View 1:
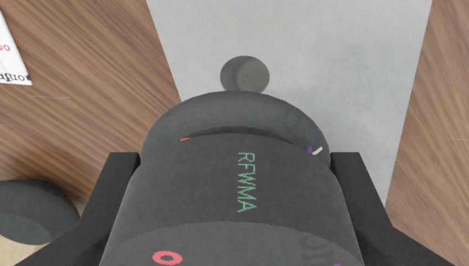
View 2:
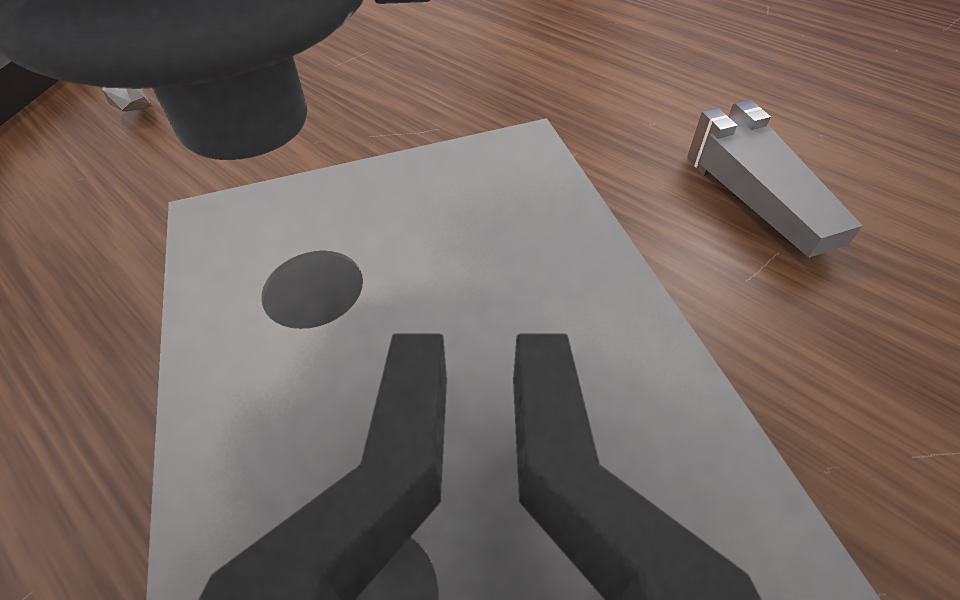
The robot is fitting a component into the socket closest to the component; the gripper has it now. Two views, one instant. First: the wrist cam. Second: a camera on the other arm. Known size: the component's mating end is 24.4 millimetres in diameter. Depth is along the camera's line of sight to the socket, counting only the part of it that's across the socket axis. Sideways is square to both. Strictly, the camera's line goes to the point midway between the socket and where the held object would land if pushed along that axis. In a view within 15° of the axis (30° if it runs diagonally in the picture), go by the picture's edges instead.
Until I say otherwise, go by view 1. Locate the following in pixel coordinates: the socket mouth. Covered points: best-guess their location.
[244, 78]
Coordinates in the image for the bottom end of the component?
[236, 117]
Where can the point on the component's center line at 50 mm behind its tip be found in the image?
[233, 239]
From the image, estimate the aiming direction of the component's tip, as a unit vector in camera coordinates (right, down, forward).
[0.02, -0.66, 0.75]
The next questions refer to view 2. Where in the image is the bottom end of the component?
[244, 122]
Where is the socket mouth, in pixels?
[312, 287]
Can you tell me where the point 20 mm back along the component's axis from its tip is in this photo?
[203, 16]
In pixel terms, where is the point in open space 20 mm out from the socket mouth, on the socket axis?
[286, 228]
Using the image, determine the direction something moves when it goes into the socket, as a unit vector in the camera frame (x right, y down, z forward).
[0.03, 0.61, 0.79]
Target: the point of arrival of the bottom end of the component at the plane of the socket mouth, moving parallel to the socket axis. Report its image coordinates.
[306, 264]
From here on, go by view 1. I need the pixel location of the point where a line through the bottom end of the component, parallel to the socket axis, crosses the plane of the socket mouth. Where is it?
[240, 63]
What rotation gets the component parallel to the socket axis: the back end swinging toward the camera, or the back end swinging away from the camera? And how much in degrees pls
0 deg
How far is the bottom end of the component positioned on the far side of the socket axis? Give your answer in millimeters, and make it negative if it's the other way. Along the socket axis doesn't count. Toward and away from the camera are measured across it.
-8
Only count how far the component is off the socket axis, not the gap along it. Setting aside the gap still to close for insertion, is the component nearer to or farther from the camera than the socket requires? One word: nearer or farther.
nearer
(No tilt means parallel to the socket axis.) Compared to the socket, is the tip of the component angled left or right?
Left.
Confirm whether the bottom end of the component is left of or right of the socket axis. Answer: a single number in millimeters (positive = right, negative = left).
-2
